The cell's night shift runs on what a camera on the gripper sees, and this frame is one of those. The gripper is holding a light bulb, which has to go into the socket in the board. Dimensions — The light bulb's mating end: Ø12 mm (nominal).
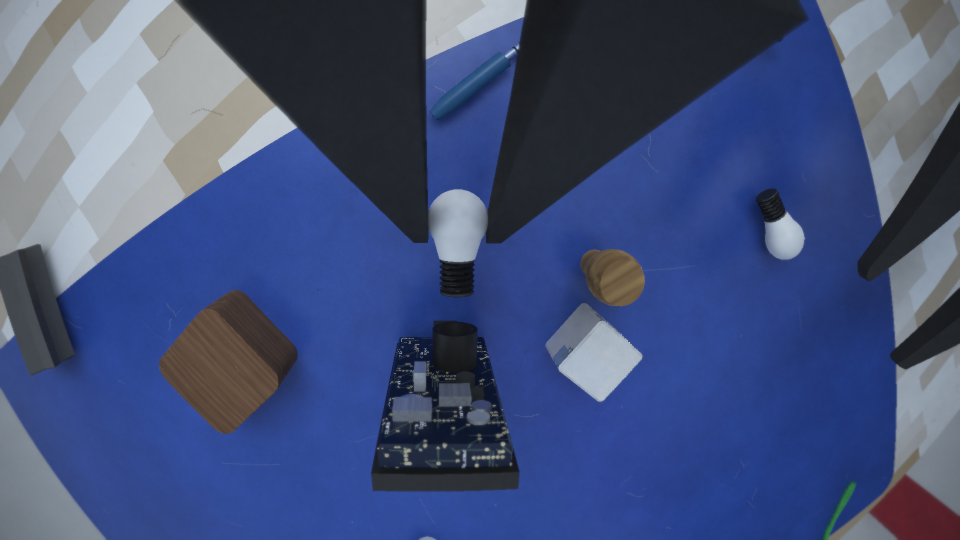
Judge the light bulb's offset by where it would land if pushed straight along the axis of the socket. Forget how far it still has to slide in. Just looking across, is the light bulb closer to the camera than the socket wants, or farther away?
farther away
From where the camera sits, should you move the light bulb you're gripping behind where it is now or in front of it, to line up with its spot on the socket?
In front
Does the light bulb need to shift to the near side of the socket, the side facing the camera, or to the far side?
near
